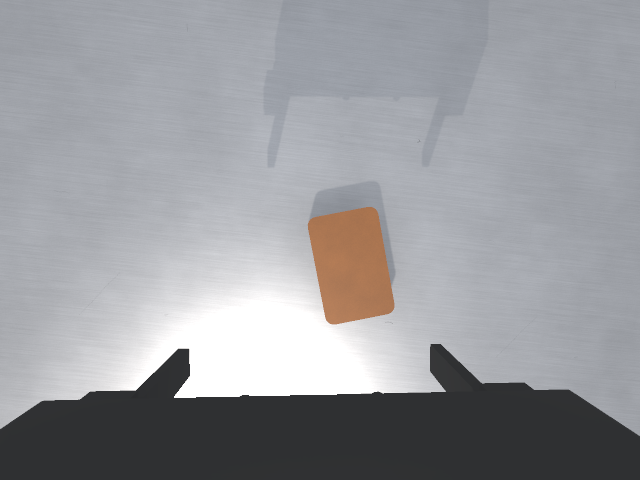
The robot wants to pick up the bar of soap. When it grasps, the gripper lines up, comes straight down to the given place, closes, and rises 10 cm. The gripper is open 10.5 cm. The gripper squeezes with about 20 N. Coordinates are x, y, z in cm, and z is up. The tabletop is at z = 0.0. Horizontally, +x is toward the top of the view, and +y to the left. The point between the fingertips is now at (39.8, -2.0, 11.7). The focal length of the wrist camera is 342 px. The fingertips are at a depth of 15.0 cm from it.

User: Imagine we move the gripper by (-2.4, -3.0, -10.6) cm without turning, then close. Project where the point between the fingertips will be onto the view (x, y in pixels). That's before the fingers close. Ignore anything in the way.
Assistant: (350, 332)

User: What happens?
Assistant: The fingers miss it, and close on air.

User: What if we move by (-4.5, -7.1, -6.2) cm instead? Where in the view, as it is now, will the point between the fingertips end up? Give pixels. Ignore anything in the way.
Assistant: (422, 387)

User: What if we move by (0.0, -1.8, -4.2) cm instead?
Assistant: (342, 328)

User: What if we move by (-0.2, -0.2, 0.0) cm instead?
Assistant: (315, 362)

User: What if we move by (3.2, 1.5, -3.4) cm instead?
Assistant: (282, 274)

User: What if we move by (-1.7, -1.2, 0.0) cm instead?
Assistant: (337, 396)

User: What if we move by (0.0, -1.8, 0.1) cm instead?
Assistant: (352, 359)

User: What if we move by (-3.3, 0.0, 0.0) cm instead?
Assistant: (311, 431)

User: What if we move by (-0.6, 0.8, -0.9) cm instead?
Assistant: (294, 362)
